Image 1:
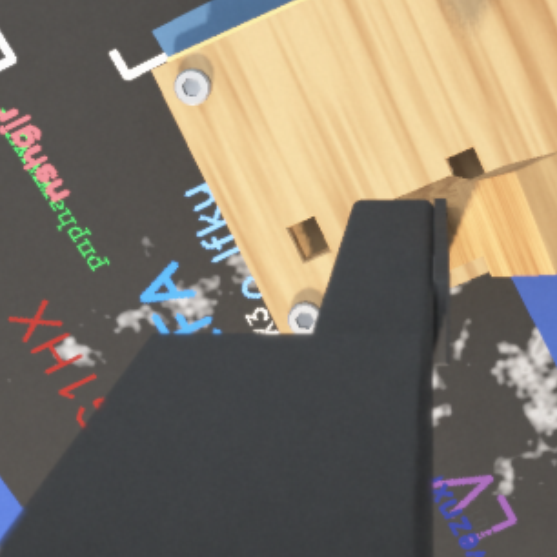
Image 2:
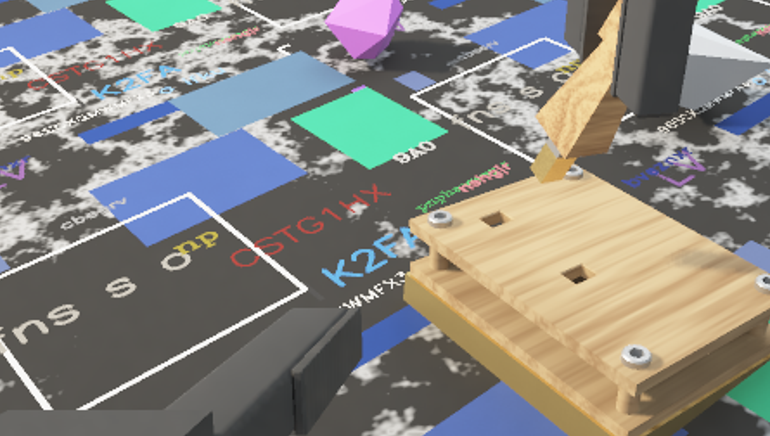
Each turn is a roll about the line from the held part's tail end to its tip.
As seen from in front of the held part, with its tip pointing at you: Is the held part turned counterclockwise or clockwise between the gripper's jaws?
Clockwise
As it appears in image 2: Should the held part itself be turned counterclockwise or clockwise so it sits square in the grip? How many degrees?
Clockwise, 23.4°
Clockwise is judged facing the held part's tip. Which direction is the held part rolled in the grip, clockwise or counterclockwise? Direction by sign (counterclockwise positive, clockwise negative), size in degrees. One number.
-23.4
